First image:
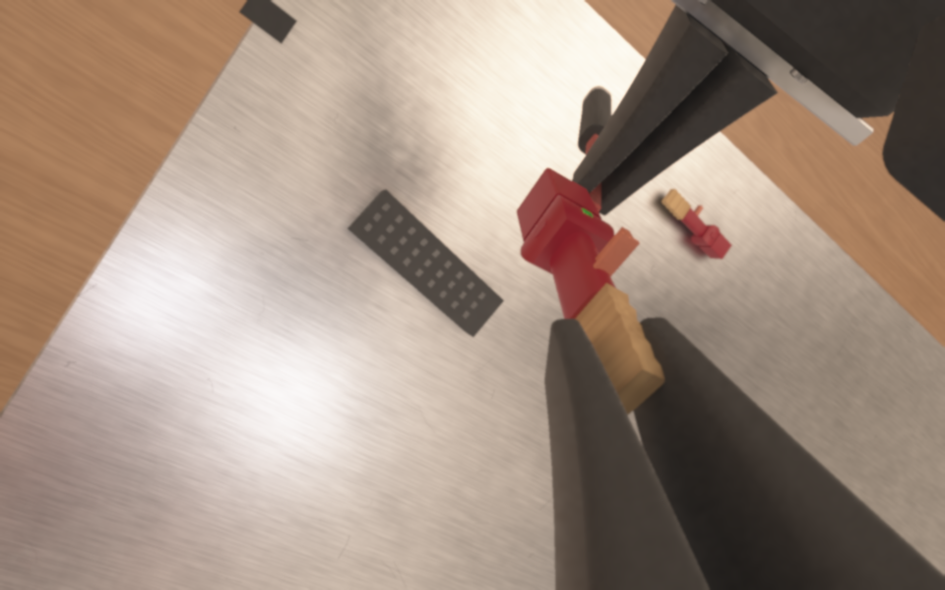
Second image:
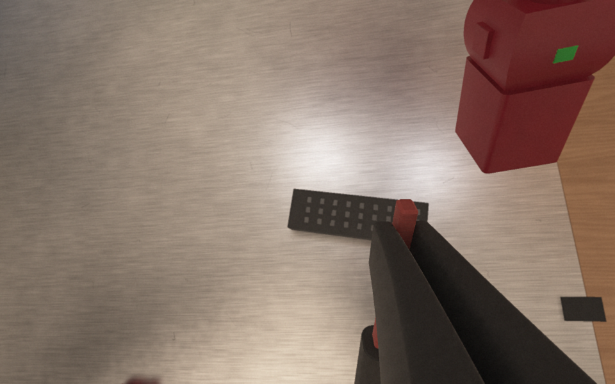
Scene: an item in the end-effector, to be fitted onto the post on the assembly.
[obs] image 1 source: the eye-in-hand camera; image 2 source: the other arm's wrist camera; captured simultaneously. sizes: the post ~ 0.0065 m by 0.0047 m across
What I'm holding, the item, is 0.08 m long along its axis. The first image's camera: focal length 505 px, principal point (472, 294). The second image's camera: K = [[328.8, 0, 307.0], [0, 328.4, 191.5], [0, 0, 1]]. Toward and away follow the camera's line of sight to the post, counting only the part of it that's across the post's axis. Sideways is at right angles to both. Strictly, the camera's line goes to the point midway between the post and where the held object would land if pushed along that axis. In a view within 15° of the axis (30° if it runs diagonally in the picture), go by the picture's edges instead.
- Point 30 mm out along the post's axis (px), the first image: (587, 260)
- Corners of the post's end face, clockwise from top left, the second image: (399, 199), (410, 198), (416, 209), (404, 210)
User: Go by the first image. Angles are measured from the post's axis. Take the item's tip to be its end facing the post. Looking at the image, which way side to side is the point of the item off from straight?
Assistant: Left
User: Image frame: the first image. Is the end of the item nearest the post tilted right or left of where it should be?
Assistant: left
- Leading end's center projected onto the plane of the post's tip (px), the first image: (556, 175)
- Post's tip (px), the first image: (590, 211)
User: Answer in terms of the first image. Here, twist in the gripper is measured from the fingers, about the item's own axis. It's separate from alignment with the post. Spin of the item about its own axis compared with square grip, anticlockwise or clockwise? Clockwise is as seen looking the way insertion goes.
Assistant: Clockwise
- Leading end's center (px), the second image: (501, 145)
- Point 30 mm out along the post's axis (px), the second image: (430, 91)
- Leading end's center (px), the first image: (551, 201)
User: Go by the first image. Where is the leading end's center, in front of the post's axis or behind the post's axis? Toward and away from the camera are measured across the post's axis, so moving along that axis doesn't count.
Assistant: In front
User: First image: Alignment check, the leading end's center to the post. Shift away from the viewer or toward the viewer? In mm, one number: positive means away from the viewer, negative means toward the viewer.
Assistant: 12
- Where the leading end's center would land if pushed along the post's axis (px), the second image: (477, 211)
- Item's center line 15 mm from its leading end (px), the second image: (519, 83)
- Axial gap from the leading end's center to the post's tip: 19 mm
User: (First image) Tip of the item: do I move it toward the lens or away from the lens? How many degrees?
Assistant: Toward the lens, 3°
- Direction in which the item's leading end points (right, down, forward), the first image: [-0.03, -0.57, 0.82]
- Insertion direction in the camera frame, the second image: [0.01, 0.82, 0.57]
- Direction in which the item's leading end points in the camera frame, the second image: [0.18, 0.70, 0.69]
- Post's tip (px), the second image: (407, 204)
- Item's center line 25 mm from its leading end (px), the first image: (566, 242)
